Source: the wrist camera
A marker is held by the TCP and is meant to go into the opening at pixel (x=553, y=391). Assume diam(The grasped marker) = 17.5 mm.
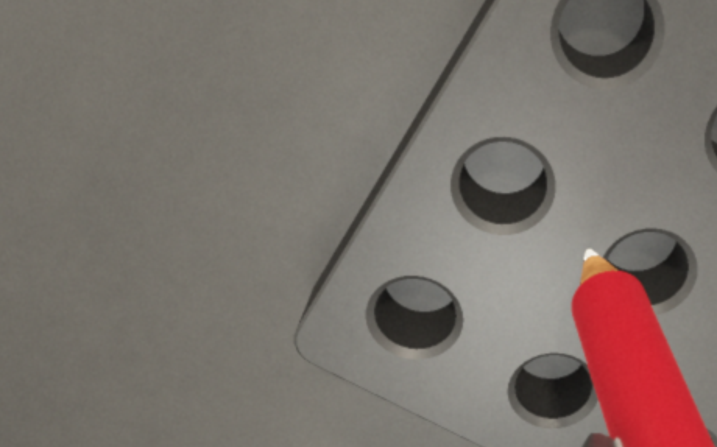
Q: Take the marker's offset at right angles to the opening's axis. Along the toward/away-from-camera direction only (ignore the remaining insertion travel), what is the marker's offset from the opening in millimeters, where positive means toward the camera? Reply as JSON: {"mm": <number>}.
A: {"mm": 42.6}
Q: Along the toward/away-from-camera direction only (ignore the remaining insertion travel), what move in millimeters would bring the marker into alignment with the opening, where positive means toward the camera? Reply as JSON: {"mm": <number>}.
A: {"mm": -42.6}
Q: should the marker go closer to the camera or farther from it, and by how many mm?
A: farther from the camera, 42.6 mm
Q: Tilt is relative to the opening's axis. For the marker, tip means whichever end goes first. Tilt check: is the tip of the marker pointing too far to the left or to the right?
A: left
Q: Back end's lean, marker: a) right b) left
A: a
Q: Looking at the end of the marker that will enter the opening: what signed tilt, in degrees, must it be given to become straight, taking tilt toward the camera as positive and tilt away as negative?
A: -3°
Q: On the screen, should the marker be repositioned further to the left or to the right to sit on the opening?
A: It should be repositioned further to the left.
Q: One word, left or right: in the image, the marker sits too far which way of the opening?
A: right
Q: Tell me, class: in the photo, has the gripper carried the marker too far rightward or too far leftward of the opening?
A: It has carried it too far rightward.
